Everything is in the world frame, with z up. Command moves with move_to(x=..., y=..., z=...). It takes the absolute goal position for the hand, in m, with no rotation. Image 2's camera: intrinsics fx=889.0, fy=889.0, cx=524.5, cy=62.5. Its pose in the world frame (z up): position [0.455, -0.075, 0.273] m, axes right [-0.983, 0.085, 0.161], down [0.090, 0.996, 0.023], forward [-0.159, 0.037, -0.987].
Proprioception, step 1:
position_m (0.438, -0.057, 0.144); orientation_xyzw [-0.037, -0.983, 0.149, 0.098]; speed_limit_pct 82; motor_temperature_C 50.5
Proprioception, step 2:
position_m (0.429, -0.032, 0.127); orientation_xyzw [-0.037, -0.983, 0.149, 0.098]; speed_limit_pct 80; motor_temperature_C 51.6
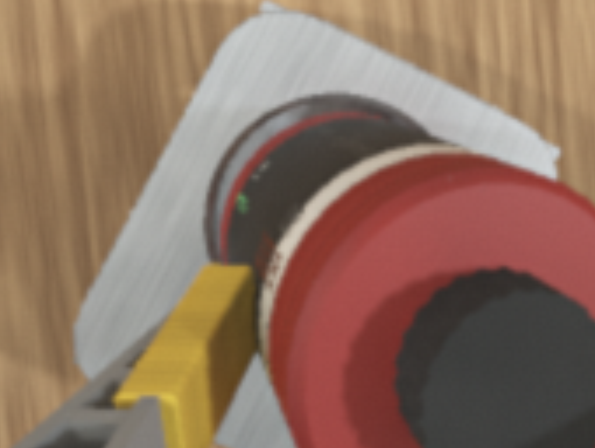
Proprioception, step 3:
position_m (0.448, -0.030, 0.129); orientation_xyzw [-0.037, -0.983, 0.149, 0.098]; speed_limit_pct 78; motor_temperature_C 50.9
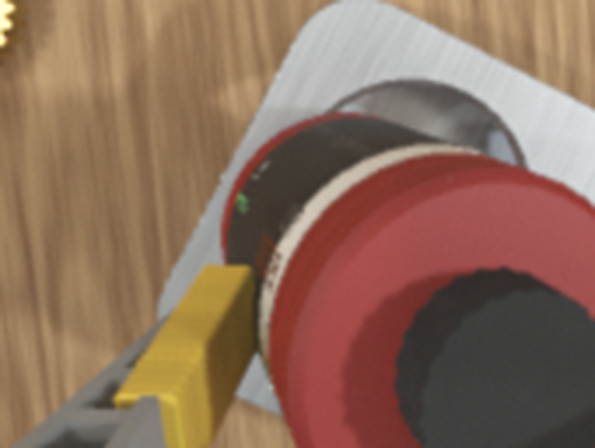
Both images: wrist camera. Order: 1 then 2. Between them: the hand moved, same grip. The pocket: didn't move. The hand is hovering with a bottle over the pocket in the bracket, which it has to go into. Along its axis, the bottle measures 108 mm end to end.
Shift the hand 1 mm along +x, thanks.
move_to(x=0.449, y=-0.030, z=0.129)
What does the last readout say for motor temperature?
50.9 C
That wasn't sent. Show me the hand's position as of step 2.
(0.429, -0.032, 0.127)
